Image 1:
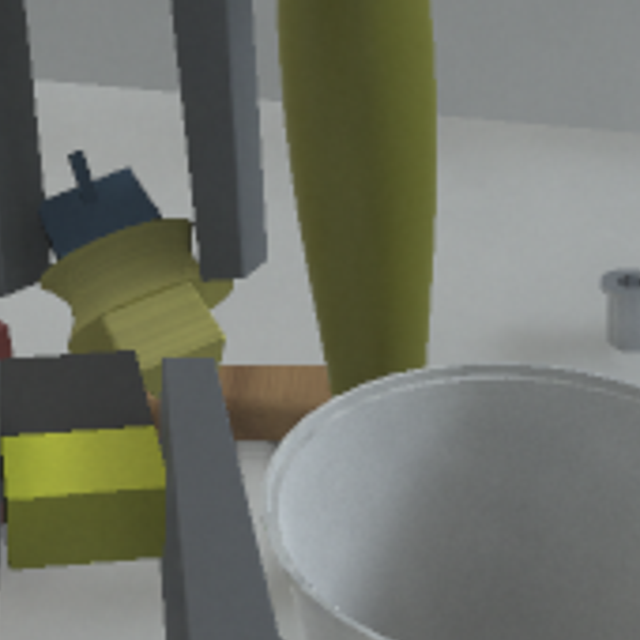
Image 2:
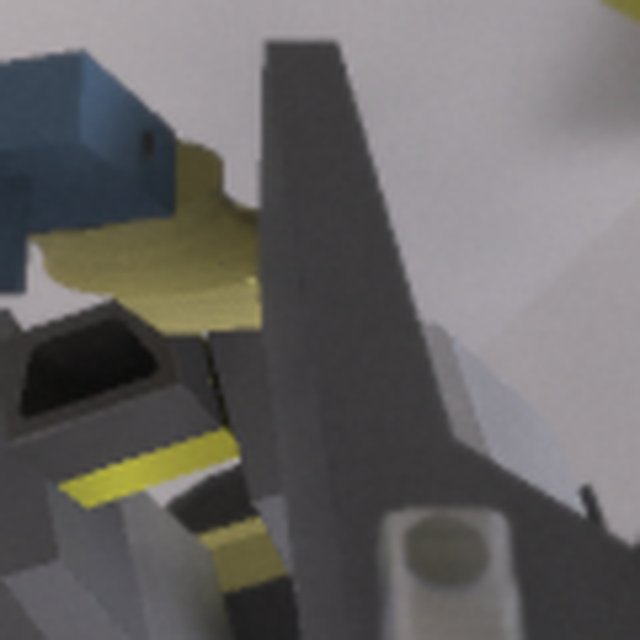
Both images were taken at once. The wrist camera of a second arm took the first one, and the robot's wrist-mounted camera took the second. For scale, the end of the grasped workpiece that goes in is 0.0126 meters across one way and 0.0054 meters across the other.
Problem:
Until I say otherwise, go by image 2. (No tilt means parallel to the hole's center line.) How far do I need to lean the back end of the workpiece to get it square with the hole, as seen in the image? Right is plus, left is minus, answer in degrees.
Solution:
8°
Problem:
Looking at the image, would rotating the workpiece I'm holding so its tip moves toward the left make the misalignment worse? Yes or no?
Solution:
No
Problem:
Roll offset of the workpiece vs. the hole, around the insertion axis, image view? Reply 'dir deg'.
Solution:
cw 16
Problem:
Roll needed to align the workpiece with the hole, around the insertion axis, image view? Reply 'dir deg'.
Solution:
ccw 16
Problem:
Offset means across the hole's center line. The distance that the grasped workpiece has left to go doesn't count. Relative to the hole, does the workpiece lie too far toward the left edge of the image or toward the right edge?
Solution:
It lies too far toward the right edge.
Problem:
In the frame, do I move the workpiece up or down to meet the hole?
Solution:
down
